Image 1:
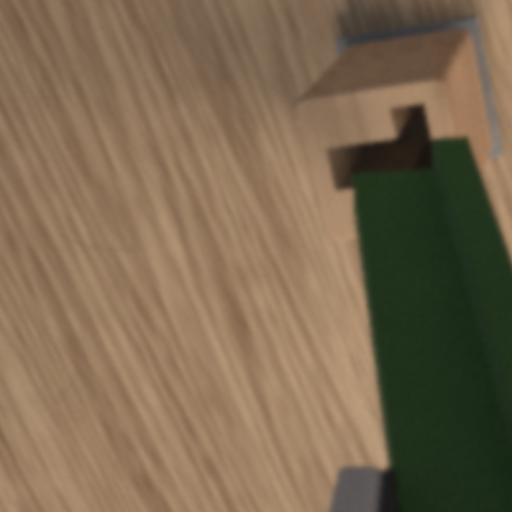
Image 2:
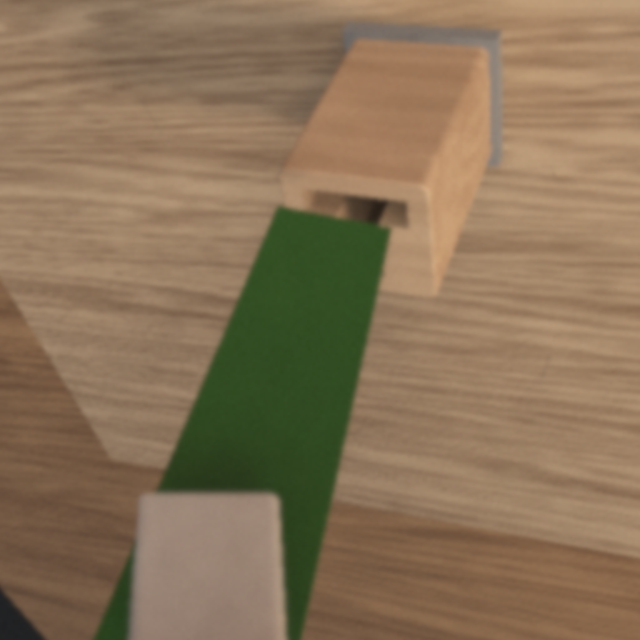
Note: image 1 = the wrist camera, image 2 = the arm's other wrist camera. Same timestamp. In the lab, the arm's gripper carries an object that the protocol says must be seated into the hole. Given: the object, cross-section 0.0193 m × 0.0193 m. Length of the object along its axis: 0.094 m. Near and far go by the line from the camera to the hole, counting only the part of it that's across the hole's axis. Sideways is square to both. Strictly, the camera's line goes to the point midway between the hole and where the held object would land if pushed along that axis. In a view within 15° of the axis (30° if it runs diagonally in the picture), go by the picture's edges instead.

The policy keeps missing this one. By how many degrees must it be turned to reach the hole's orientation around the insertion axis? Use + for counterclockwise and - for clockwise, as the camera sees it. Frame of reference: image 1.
12°
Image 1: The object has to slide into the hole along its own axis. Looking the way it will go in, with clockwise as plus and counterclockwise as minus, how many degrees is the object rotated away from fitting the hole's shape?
+12°
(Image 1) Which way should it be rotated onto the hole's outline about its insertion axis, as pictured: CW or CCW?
CCW
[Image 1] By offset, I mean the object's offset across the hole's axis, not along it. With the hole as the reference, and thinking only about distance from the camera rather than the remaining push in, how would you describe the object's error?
Closer to the camera than the target
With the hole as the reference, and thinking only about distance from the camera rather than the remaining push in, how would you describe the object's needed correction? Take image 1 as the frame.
Further from the camera
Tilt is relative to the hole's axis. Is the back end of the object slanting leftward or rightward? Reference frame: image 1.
It slants rightward.
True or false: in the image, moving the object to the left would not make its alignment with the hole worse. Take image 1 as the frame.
True
